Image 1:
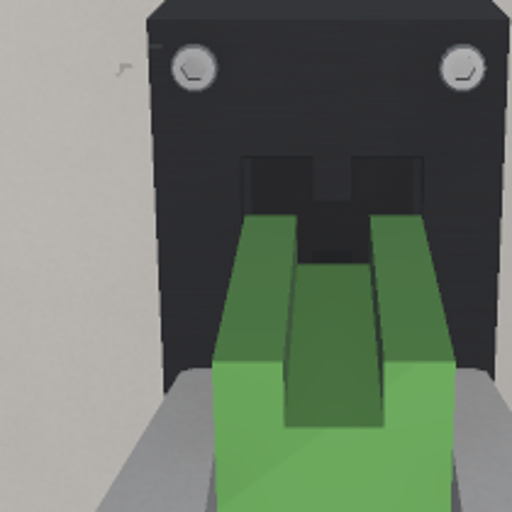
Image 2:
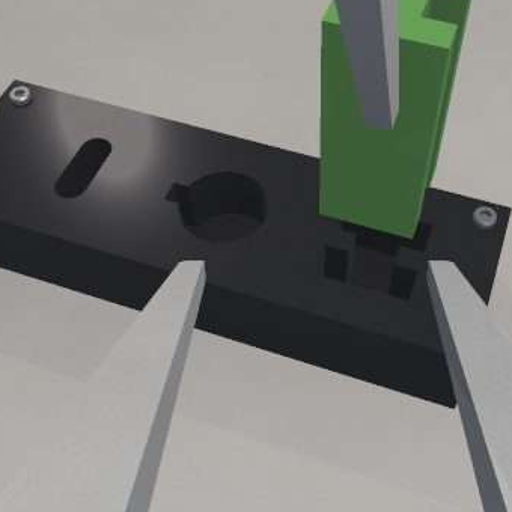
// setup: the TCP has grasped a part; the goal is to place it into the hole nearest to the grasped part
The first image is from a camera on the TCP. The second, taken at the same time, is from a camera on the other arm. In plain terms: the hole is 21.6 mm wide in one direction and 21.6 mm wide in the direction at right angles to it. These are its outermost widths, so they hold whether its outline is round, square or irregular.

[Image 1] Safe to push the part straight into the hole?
Yes. It's lined up and straight, so push it straight in.
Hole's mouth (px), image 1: [332, 246]
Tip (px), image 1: [333, 299]
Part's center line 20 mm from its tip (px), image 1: [333, 362]
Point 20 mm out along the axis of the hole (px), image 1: [332, 295]
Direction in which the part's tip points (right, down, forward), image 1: [0.00, -0.37, 0.93]
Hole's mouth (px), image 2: [374, 247]
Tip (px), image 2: [378, 190]
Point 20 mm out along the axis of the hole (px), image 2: [381, 190]
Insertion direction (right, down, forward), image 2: [0.00, 0.55, 0.83]
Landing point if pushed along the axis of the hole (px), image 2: [372, 247]
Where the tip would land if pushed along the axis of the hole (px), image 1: [333, 249]
